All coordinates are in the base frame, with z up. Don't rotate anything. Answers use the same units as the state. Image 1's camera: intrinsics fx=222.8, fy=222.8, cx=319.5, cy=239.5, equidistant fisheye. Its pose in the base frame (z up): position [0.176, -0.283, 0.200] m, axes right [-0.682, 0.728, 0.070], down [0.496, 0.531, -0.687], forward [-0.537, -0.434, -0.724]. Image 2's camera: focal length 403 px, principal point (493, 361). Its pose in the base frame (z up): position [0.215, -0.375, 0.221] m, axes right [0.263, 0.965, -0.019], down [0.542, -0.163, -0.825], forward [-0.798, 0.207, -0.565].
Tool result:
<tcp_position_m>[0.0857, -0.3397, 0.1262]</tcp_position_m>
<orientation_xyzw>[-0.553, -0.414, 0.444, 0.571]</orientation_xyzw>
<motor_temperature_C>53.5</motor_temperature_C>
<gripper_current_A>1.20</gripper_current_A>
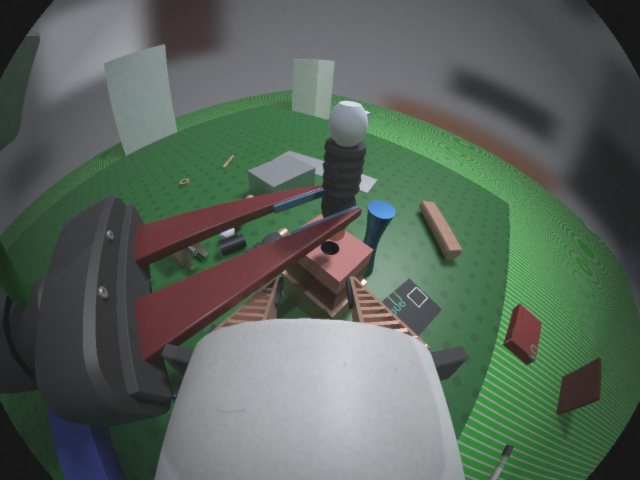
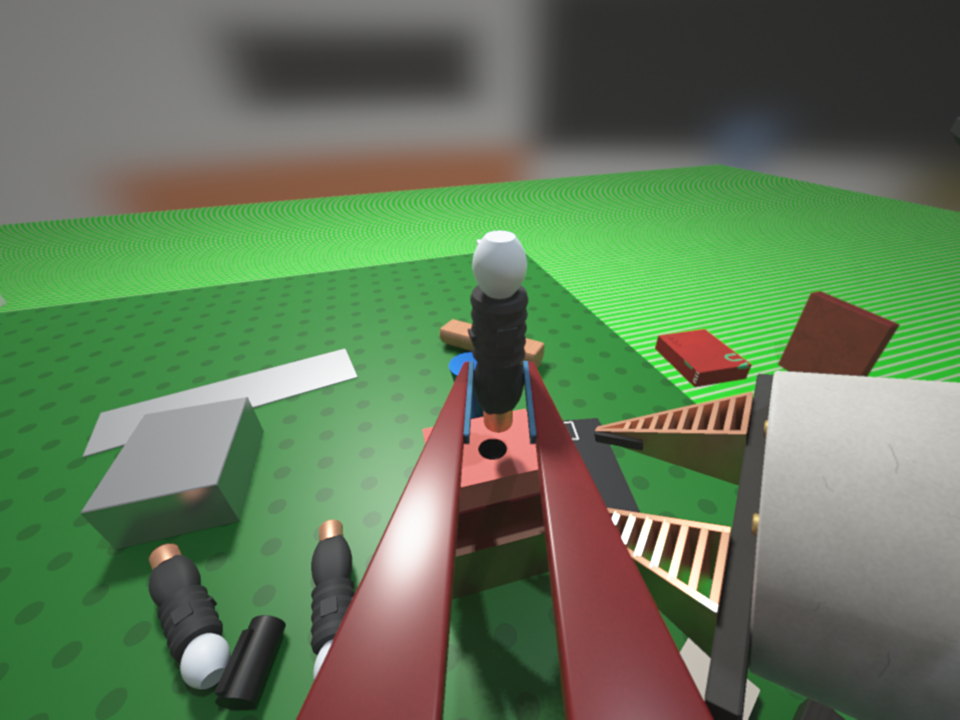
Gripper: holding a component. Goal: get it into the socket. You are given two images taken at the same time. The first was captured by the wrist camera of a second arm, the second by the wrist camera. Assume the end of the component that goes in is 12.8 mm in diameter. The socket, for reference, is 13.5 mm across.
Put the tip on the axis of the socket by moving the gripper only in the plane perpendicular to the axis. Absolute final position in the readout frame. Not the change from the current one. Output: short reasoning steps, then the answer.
Now at [0.0857, -0.3397, 0.1262]
Move by [-0.0007, -0.0026, 0.0000]
x: 0.0857 - 0.0007 = 0.0850
y: -0.3397 - 0.0026 = -0.3423
z: 0.1262 + 0.0000 = 0.1262
So: [0.0850, -0.3423, 0.1262]

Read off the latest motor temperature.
53.5 C

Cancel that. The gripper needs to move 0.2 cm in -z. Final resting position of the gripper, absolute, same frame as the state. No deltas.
[0.0857, -0.3397, 0.1242]
